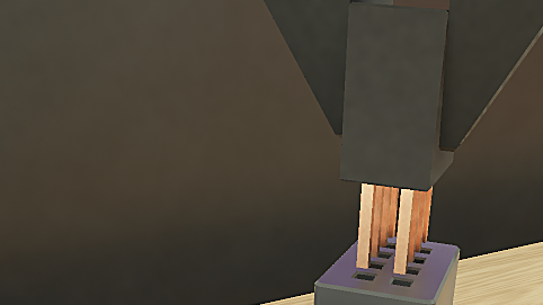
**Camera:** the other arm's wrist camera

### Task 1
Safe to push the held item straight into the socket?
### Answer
Yes. It's lined up and straight, so slide it straight in.

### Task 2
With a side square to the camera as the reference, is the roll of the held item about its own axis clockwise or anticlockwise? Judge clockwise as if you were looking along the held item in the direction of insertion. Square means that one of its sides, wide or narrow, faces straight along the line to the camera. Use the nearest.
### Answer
Clockwise
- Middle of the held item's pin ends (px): (394, 252)
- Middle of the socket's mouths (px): (394, 262)
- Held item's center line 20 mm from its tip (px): (407, 107)
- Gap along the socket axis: 1.4 mm
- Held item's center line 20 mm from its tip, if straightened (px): (407, 107)
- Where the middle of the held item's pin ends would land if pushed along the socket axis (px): (393, 262)
